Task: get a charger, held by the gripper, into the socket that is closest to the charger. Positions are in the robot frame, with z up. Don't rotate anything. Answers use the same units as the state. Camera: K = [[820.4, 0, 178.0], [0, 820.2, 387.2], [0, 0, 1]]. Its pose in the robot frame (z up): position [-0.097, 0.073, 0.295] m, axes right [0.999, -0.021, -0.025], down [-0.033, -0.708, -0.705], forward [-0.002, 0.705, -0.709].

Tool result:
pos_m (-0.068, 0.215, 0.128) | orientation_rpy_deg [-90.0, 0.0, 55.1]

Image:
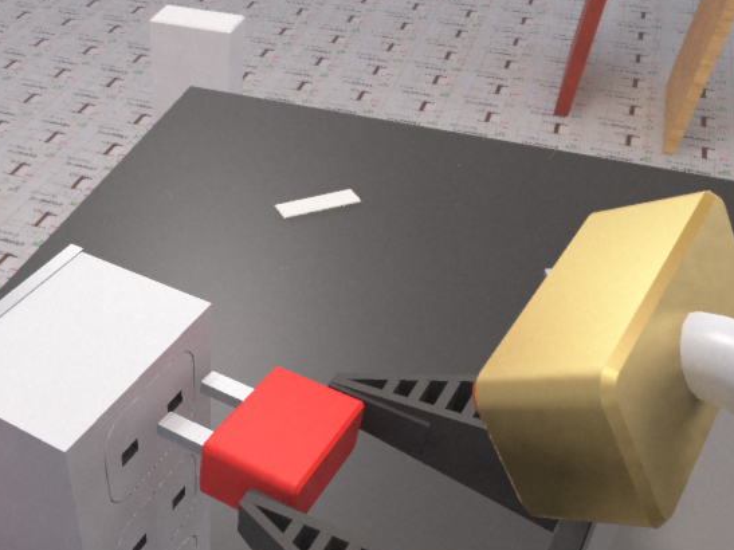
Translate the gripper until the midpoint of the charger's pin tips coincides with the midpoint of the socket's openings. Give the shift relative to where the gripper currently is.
(-0.009, -0.007, -0.003)
